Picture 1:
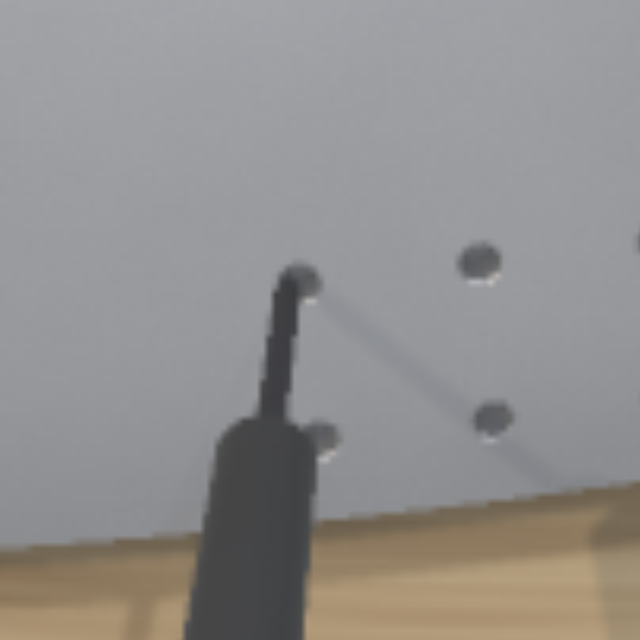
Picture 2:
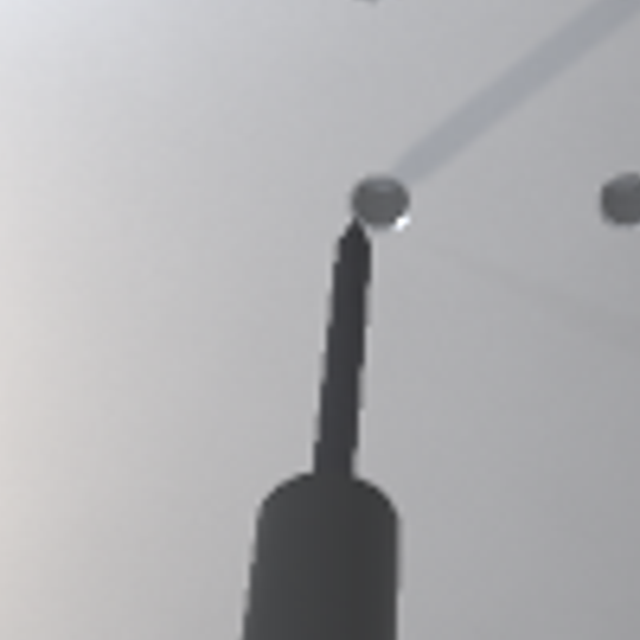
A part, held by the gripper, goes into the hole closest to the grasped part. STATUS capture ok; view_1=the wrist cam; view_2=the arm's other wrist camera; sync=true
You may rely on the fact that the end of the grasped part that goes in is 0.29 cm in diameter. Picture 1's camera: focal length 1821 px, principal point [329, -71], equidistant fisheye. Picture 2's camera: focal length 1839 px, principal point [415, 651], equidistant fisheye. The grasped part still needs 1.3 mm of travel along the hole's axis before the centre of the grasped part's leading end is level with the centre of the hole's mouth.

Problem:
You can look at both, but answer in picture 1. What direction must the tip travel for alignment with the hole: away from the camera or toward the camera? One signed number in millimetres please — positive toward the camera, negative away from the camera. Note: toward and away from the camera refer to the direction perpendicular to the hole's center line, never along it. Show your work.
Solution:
Picture 1: tip at [289, 275], hole at [298, 284]
Picture 2: tip at [356, 220], hole at [380, 204]
Let g be the gap along the axis, d the offset away from picture 1's camera, and s the offset to the right in picture 1
s ≈ -0.9 mm
In picture 1 it looks -1.1 mm out along the axis: 0.43 g + 0.9 d = -1.1
In picture 2 it looks -1.8 mm across the axis (right is positive): 1.0 d - 0.03 s = -1.8
Solving: g = 1.3 mm, d = -1.8 mm
=> -1.8

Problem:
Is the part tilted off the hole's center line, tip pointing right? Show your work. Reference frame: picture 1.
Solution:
Tip at [289, 275]
50 mm back along its center line: [257, 527]
If it were straight, that would be at [298, 525]
The difference has a component of 40.5 px left
At about 11.89 px/mm, that's 40.5 / 11.89 = 3.4 mm
Its tail end leans asin(3.4 / 50) = 4° that way, so its tip points right
=> Yes

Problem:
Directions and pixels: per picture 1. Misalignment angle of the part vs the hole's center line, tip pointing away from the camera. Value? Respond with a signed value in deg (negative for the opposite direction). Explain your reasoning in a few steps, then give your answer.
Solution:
If it were straight, the part would be seen about 25° from end-on
It's seen about 26° from end-on
Its tail end leans 26 - 25 = 1° away from the camera, so its tip points toward the camera
=> -1

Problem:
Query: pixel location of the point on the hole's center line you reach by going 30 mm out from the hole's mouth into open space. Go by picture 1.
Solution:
[304, 419]

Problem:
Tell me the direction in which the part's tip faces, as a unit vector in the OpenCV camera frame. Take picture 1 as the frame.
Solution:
[0.03, -0.25, 0.97]

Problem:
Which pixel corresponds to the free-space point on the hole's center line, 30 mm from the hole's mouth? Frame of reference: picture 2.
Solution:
[364, 399]

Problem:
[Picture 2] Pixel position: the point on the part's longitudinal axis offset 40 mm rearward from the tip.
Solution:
[327, 540]

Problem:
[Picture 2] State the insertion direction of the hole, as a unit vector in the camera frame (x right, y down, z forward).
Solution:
[0.02, -0.64, 0.77]

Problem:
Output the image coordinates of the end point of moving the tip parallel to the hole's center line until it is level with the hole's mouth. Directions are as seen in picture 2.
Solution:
[357, 213]

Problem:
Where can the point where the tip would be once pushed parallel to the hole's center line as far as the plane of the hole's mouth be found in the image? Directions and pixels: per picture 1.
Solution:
[289, 270]
